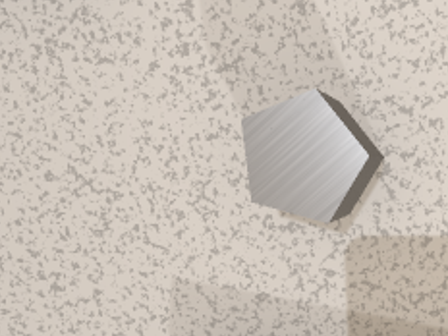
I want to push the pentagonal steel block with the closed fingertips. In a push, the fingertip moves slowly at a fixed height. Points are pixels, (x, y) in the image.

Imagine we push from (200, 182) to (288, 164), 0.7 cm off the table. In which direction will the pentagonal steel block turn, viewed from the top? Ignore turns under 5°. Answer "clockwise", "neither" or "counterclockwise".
neither
